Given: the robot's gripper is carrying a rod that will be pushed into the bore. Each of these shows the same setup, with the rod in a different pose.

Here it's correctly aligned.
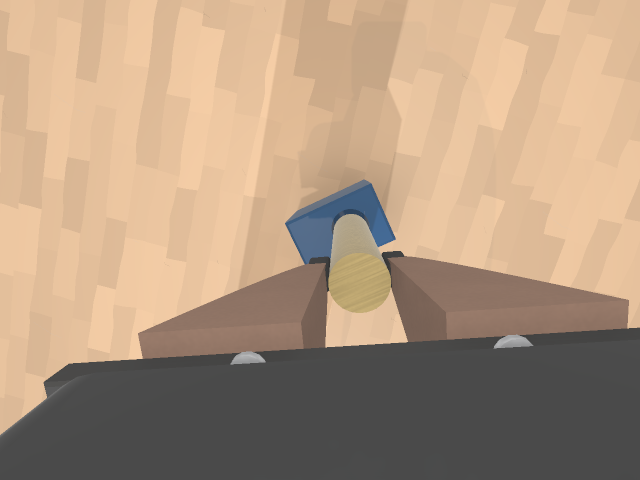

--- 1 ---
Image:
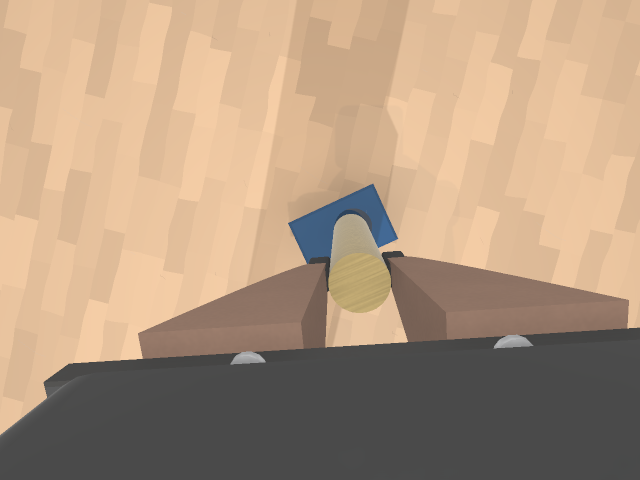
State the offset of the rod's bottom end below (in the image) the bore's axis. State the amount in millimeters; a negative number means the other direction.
2
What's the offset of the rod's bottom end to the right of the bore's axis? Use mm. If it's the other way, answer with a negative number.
-2
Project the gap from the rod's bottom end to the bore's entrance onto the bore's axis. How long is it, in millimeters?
Can't tell exactly from nearly end-on: probably 0 to 23 mm. A side view would settle it.

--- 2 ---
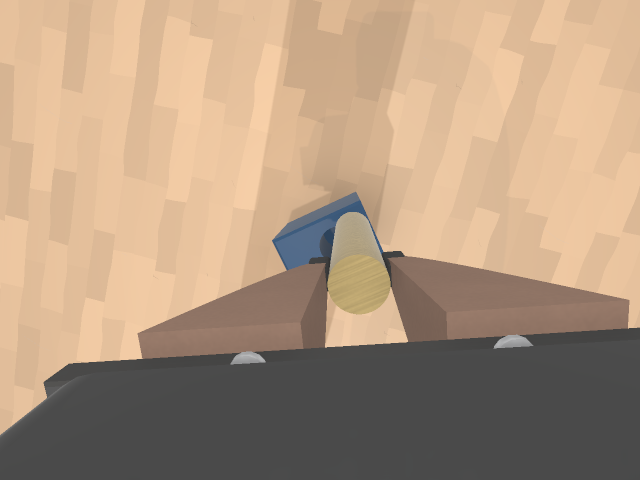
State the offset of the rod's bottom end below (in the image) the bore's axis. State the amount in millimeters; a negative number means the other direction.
-10
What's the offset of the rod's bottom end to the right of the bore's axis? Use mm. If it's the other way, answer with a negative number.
7
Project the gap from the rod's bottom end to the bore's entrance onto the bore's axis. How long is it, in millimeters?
Can't tell exactly from nearly end-on: probably 0 to 12 mm. A side view would settle it.

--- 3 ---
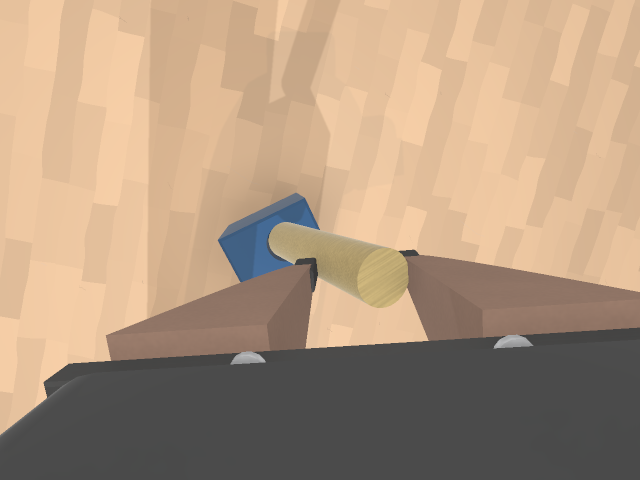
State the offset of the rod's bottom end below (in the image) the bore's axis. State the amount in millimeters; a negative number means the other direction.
-4
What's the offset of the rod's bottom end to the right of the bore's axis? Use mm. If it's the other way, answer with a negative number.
-1
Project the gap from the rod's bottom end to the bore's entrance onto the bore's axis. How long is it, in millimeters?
Can't tell exactly from nearly end-on: probably 1 to 23 mm. A side view would settle it.
